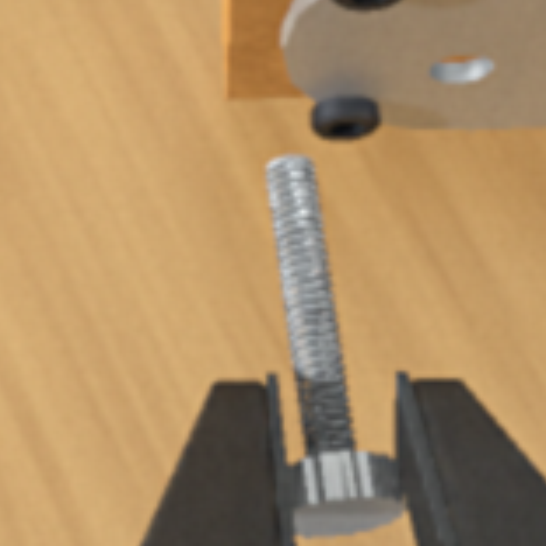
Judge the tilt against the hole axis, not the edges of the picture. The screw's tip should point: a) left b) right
b
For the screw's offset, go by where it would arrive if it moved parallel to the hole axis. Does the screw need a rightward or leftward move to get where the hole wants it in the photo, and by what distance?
Rightward, 13.9 mm
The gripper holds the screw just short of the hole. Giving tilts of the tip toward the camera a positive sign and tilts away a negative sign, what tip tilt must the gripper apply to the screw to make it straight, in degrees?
+4°
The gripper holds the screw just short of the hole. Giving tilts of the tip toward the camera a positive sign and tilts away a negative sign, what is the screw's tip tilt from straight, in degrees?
-4°
